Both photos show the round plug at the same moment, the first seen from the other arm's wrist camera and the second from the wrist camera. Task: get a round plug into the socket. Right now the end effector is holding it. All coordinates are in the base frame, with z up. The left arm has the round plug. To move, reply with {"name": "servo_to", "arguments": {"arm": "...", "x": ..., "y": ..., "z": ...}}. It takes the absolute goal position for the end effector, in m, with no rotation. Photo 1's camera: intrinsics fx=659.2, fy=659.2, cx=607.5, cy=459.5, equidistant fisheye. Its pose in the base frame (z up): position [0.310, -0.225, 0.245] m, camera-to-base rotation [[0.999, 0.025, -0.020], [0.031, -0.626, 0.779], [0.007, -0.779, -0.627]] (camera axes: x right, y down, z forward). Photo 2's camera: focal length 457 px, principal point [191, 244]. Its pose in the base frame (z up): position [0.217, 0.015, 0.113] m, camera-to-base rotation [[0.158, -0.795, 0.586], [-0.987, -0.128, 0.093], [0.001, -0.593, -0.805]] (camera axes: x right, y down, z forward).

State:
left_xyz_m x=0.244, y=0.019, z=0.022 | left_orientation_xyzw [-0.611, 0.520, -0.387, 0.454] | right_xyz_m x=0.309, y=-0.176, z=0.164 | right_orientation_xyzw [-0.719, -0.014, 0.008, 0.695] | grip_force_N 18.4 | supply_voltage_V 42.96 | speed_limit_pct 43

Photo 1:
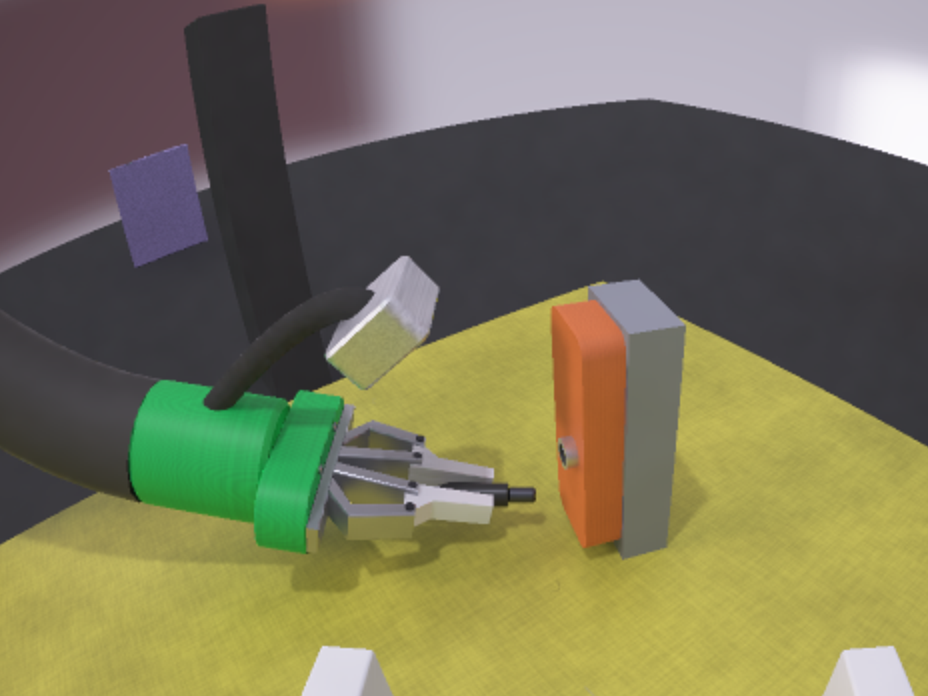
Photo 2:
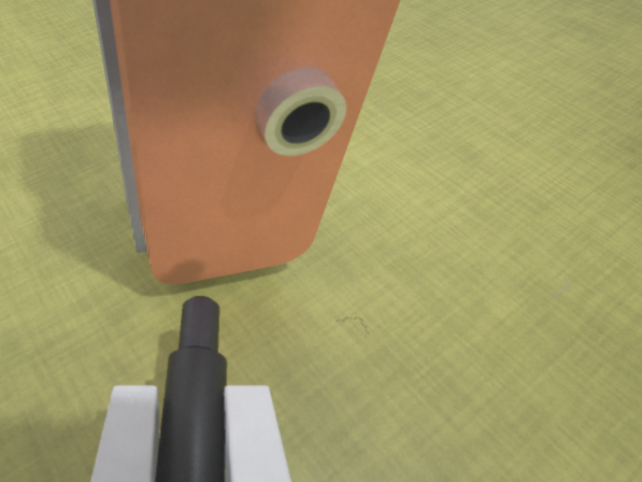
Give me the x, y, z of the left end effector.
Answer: x=0.244, y=0.019, z=0.022
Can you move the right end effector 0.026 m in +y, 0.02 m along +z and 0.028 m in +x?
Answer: {"name": "servo_to", "arguments": {"arm": "right", "x": 0.337, "y": -0.150, "z": 0.184}}
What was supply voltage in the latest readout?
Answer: 42.96 V
